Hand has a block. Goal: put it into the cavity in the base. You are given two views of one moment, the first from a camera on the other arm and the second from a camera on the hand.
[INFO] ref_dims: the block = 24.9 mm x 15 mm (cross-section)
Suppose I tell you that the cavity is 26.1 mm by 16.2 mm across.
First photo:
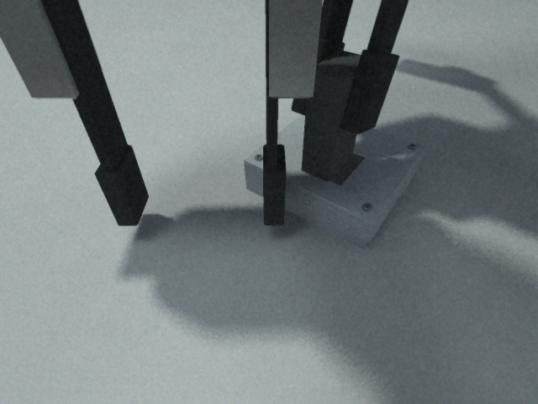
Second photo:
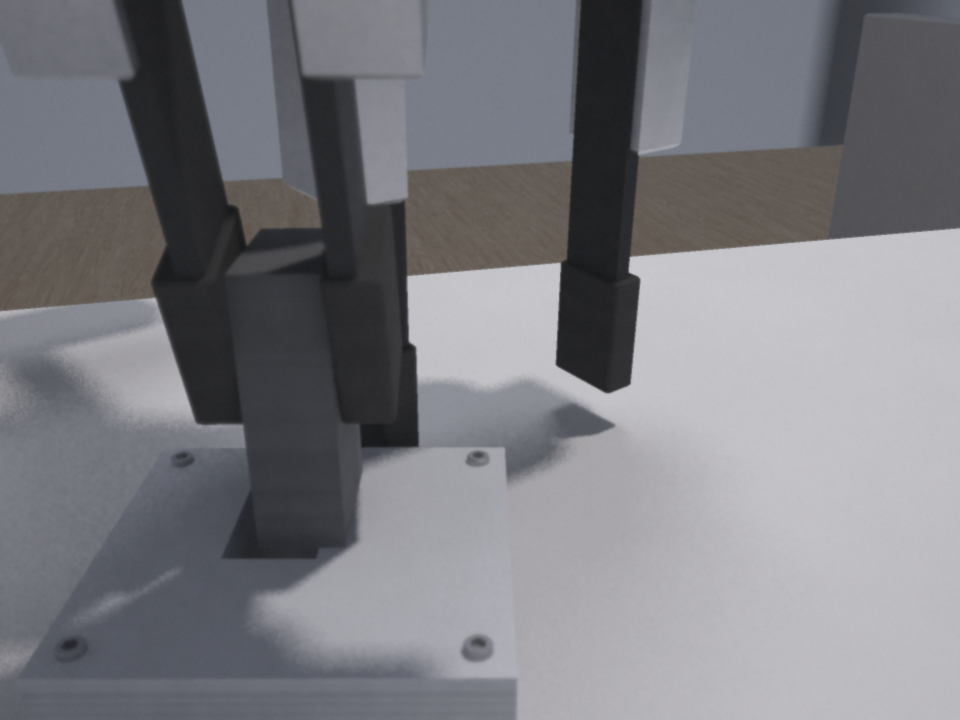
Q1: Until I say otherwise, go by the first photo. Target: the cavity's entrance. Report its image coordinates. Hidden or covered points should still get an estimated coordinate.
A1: (338, 165)
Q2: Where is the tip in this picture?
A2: (327, 163)
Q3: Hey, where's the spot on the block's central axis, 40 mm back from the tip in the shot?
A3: (338, 87)
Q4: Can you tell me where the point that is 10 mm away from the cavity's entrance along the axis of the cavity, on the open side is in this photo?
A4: (341, 148)
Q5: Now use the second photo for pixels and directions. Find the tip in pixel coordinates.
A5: (314, 508)
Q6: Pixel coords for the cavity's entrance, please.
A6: (283, 515)
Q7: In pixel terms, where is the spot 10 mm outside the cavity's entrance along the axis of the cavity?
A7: (278, 467)
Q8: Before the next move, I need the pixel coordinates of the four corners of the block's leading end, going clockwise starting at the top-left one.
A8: (286, 472), (362, 472), (346, 548), (258, 548)
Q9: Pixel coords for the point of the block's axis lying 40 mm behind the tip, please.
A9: (295, 305)
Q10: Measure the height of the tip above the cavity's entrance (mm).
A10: 0.1 mm
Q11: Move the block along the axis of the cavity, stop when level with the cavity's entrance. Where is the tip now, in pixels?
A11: (314, 508)
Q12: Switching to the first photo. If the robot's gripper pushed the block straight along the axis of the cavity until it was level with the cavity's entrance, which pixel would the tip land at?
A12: (327, 163)
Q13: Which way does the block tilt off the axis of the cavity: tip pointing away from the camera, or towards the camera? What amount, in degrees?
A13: 0°
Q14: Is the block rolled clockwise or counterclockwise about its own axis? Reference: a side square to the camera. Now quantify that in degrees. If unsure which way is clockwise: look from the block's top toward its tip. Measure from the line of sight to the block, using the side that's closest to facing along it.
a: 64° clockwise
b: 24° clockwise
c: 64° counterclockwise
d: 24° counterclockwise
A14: b
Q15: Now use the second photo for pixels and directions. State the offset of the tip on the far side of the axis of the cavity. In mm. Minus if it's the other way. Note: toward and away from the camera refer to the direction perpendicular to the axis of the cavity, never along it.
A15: 0.8
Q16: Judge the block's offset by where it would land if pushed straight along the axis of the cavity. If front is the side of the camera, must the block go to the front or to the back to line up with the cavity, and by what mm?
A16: To the front, 0.8 mm.
